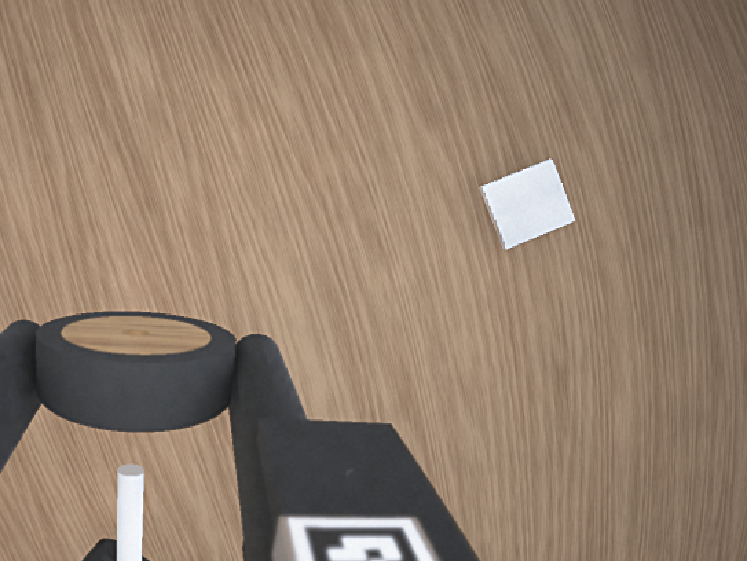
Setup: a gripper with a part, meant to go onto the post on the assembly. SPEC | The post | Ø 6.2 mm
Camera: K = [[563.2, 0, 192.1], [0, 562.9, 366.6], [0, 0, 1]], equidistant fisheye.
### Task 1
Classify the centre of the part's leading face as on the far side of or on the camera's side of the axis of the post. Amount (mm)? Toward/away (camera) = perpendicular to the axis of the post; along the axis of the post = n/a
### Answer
far side, 8.8 mm
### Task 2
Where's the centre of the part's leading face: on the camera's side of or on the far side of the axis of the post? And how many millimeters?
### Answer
far side, 8.8 mm
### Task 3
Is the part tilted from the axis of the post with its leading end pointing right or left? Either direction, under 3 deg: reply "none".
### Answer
none
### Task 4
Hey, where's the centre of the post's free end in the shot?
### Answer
[130, 470]
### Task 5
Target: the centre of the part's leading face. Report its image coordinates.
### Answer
[134, 393]
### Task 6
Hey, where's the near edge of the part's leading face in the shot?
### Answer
[132, 434]
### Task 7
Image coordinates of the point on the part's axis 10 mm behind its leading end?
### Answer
[135, 352]
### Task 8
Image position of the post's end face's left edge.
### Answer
[117, 469]
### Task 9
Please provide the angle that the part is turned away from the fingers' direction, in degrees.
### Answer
93 deg
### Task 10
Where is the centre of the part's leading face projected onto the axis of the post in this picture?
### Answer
[132, 407]
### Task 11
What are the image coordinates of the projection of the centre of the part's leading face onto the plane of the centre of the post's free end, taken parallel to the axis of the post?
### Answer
[132, 453]
